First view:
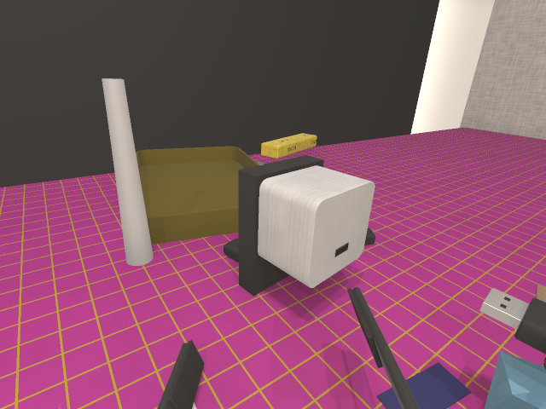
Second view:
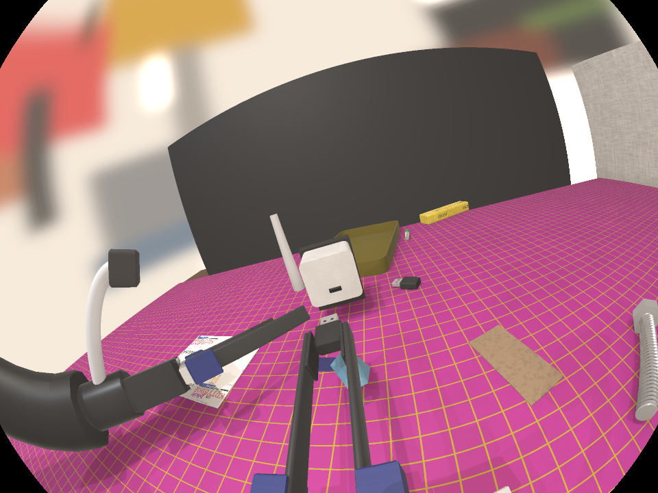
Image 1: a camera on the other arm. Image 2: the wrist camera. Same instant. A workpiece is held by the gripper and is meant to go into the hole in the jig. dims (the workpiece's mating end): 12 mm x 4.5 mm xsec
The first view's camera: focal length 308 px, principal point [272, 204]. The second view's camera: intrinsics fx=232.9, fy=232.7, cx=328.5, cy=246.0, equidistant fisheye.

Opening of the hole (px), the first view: [341, 249]
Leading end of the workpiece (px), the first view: [486, 298]
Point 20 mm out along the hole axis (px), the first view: [374, 265]
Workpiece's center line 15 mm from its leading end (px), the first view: [533, 321]
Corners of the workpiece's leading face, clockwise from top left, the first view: [492, 287], [489, 295], [479, 311], [482, 302]
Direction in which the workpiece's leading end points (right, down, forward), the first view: [-0.68, -0.34, 0.65]
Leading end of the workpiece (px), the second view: [329, 317]
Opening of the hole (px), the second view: [335, 289]
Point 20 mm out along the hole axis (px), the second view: [336, 298]
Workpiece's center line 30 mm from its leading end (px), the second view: [329, 345]
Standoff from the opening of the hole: 67.2 mm
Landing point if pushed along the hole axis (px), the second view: [328, 280]
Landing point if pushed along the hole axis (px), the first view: [340, 233]

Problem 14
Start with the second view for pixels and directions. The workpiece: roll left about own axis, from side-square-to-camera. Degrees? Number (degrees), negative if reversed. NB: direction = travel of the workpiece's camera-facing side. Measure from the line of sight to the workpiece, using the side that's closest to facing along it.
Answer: 20.4

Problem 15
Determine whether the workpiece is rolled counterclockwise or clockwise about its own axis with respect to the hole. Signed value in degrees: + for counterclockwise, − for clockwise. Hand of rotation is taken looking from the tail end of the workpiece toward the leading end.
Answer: 4.2

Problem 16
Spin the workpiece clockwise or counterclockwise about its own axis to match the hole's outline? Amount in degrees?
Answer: Clockwise, 4.2 degrees

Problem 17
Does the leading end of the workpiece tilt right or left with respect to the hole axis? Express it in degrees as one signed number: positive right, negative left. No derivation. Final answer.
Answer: 0.7

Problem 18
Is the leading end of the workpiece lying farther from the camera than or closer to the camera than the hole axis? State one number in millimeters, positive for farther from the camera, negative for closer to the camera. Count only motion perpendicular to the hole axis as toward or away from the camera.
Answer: -10.0
